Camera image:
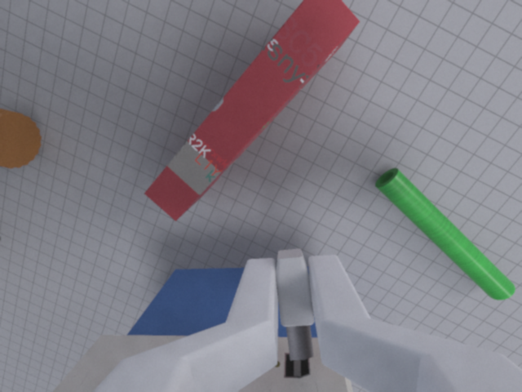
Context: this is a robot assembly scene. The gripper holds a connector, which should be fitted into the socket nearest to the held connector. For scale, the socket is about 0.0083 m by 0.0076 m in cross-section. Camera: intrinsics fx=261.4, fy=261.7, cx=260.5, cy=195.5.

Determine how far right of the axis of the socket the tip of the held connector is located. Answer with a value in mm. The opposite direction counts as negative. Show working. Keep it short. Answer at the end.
Tip at (301, 351), socket at (297, 365)
Gap along the axis ≈ 6.4 mm
Pushed straight in, it lands at (302, 367)
Its miss has a component of 5.4 px right
Scale that way ≈ 3.07 px/mm
Offset = 5.4 / 3.07 = 1.8 mm
So: 1.8
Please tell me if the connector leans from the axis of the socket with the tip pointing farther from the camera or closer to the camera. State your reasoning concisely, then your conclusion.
Tip at (301, 351)
30 mm back along its center line: (290, 259)
If it were straight, that would be at (295, 270)
The difference has a component of 13.2 px farther from the camera
At about 1.85 px/mm, that's 13.2 / 1.85 = 7.1 mm
Its back end leans asin(7.1 / 30) = 14° that way, so its tip points closer to the camera
So: closer
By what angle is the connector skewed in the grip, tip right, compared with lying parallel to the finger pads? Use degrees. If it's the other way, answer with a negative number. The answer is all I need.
3
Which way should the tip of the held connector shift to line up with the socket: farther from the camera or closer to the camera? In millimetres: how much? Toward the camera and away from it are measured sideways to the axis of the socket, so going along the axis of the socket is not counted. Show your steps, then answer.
Tip at (301, 351), socket at (297, 365)
Gap along the axis ≈ 6.4 mm
Pushed straight in, it lands at (302, 367)
Its miss has a component of 2.0 px closer to the camera
Scale that way ≈ 2.81 px/mm
Offset = 2.0 / 2.81 = 0.7 mm
So: farther, 0.7 mm
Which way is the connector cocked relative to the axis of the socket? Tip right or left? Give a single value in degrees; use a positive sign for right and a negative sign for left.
3
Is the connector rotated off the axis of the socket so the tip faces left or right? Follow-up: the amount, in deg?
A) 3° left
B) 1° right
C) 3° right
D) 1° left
C
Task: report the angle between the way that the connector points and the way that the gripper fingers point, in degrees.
104°
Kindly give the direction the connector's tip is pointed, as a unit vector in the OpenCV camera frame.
[0.12, 0.99, 0.05]
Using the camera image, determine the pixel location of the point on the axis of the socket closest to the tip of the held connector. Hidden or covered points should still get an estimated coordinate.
(295, 350)
